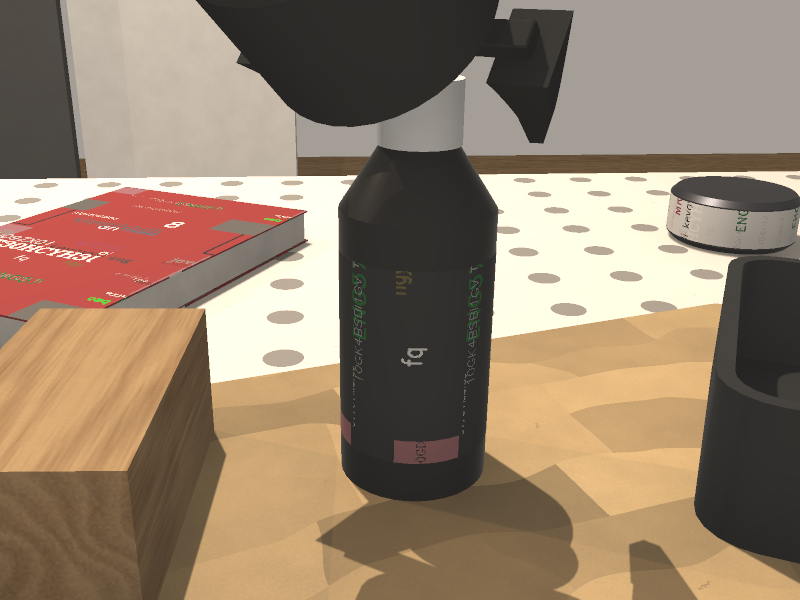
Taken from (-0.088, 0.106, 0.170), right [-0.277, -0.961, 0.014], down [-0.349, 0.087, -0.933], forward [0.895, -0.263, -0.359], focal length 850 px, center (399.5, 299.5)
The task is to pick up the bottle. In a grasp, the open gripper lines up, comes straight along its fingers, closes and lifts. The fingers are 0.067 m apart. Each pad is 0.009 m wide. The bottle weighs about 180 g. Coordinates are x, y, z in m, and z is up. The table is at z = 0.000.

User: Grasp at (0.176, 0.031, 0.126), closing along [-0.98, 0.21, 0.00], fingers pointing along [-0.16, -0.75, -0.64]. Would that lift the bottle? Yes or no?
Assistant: Yes
